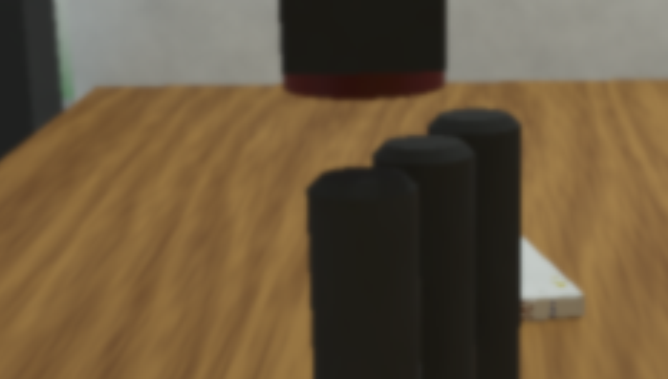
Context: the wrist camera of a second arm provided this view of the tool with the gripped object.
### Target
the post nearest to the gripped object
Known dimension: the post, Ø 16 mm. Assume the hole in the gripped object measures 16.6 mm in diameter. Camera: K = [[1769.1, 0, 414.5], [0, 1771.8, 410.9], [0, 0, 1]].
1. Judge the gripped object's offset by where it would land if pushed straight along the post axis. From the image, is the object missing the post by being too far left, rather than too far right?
No

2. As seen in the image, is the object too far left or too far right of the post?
Too far right

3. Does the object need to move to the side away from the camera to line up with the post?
No

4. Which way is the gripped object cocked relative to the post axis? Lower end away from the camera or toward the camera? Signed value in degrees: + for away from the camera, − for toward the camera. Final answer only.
0

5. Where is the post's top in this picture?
(361, 174)

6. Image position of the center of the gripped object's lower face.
(364, 87)

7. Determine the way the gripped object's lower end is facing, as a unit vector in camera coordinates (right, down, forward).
[0.02, 0.94, 0.33]

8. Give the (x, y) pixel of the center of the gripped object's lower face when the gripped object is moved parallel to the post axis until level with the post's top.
(366, 169)
